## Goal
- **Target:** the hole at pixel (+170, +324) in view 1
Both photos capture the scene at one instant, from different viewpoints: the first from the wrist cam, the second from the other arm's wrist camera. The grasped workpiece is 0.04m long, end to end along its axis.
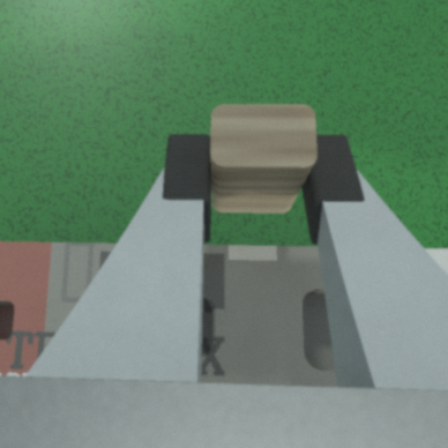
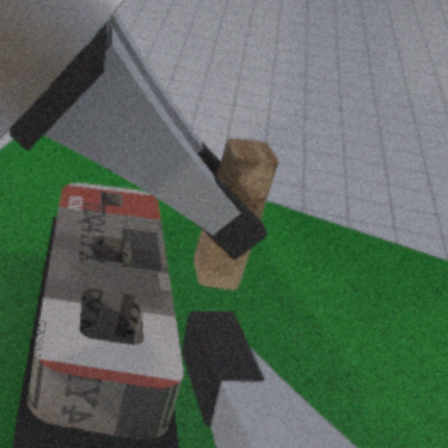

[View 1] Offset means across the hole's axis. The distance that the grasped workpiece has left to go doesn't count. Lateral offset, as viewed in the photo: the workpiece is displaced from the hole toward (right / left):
Right

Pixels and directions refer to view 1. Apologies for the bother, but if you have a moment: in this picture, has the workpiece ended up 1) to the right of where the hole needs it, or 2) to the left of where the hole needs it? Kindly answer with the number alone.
1

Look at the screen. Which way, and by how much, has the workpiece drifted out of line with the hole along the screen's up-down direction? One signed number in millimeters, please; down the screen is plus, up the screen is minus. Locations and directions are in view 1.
-31.1 mm
